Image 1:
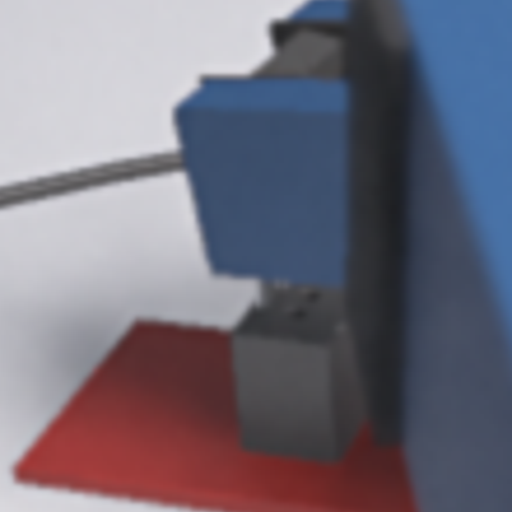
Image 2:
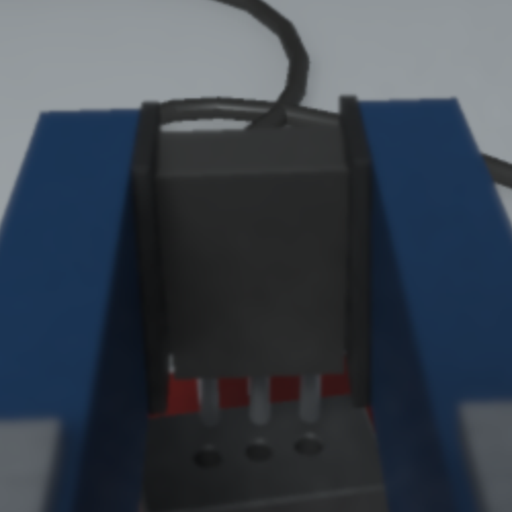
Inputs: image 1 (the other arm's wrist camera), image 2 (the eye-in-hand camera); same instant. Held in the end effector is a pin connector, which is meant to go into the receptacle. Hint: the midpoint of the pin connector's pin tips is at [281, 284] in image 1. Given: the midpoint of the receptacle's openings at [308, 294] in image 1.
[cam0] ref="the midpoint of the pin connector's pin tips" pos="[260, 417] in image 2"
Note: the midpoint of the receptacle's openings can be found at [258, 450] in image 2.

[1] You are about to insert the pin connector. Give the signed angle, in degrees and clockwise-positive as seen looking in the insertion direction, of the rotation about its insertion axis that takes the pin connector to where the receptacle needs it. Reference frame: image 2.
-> -9°
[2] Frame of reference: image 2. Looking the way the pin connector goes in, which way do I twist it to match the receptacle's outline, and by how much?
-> Counterclockwise, 9°
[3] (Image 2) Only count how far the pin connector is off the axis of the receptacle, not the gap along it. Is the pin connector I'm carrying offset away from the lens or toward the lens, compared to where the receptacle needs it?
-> It's offset away from the lens.
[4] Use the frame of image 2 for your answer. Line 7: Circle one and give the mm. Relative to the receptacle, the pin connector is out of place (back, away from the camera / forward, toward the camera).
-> Back, away from the camera, 4.3 mm
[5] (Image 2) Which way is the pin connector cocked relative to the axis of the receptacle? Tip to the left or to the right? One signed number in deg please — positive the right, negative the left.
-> 2
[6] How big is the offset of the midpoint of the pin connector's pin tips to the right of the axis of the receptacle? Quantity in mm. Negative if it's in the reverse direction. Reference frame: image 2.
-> 0.1
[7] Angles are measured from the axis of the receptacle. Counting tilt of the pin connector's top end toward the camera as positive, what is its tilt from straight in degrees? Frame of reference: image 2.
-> 9°
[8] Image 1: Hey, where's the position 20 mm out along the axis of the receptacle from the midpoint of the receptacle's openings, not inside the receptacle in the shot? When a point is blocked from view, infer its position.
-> [298, 160]
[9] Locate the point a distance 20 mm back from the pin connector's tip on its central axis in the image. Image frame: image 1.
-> [287, 159]
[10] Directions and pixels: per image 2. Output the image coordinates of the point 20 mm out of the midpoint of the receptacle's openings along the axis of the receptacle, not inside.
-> [261, 286]
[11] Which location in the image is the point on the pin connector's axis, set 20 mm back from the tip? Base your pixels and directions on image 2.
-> [255, 275]
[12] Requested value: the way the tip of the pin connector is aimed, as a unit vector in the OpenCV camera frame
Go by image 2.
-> [0.01, 0.77, 0.64]
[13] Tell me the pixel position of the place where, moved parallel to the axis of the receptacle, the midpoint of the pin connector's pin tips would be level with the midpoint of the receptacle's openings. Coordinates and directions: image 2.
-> [260, 421]
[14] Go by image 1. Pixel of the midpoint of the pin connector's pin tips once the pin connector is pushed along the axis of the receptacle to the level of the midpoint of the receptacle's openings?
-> [281, 288]
